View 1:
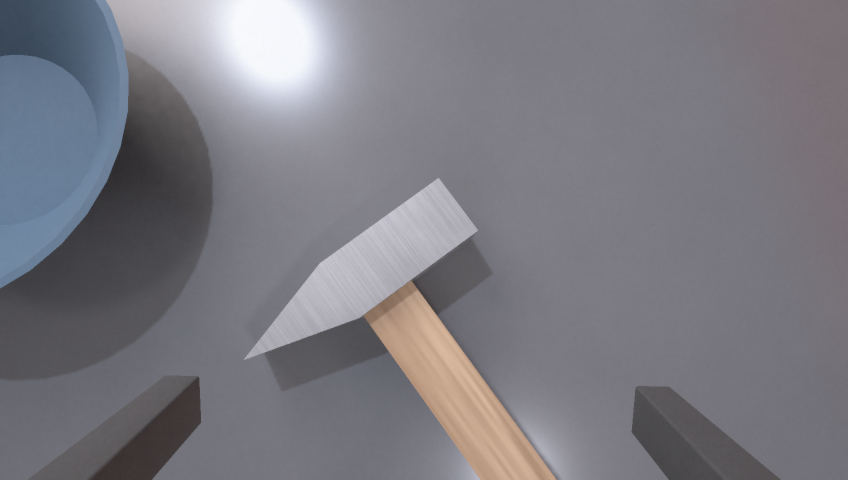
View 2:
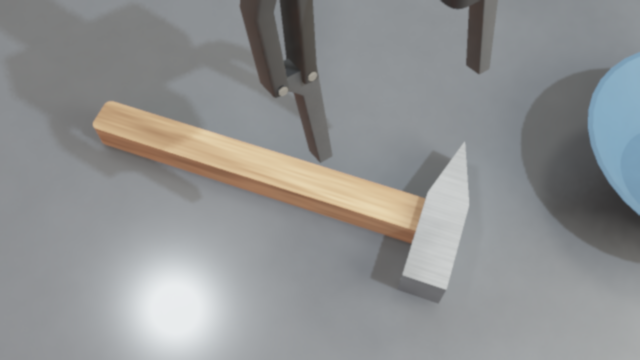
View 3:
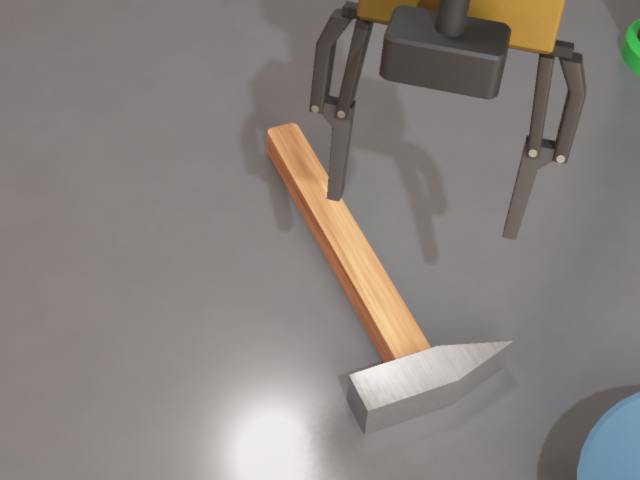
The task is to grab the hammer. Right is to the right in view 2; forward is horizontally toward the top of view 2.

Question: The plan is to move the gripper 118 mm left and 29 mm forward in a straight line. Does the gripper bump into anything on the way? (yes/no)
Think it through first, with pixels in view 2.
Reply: Path of the gripper's tip: (402, 108) to (188, 64)
Height above the table: 129 mm to 129 mm
Nothing is in the way.
Answer: no
